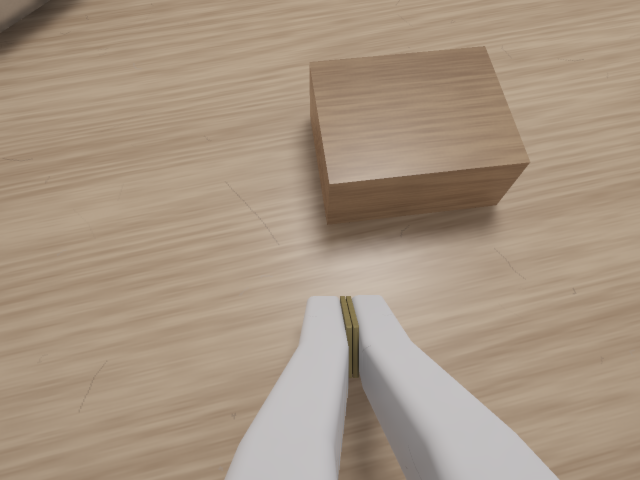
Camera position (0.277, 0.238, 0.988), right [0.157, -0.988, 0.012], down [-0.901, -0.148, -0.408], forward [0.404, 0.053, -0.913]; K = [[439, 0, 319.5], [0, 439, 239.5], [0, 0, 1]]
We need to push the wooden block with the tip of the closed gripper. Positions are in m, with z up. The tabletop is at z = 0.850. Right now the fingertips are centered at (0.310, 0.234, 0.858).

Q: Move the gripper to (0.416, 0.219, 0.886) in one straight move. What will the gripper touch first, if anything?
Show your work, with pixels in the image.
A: Path of the gripper's tip: (345, 318) to (434, 1)
Height above the table: 0.008 m to 0.036 m
After 0.033 m, a finger hits the wooden block at (343, 193).
Answer: The wooden block
